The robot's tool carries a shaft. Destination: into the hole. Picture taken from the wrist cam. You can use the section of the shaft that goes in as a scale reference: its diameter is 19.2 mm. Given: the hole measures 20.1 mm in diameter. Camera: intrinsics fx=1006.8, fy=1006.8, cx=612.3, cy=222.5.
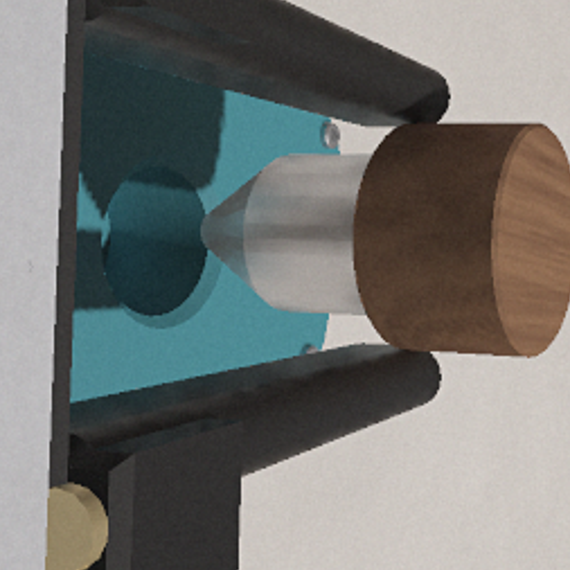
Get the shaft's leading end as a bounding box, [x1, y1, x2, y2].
[200, 211, 225, 249]

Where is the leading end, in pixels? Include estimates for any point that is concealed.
(213, 230)

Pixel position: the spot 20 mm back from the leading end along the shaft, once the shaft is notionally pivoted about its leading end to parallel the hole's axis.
(354, 234)

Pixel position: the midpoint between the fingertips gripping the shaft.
(395, 235)

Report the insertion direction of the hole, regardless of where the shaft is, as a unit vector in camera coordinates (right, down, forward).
[-0.96, -0.02, 0.28]

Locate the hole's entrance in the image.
(168, 241)

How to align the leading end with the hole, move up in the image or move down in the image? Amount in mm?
1.6 mm down

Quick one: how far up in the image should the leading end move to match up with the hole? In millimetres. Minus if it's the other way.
-1.6

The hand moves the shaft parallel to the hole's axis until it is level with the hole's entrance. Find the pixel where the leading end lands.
(140, 228)

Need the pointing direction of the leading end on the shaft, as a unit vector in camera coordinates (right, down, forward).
[-0.96, -0.02, 0.28]

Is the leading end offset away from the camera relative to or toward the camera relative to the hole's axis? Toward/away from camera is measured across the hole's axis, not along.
Toward

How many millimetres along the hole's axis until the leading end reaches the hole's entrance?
11.1 mm

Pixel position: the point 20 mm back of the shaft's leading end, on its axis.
(354, 234)

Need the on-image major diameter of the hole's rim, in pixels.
150

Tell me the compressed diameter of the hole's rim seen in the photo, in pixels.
105

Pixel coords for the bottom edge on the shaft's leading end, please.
(212, 249)
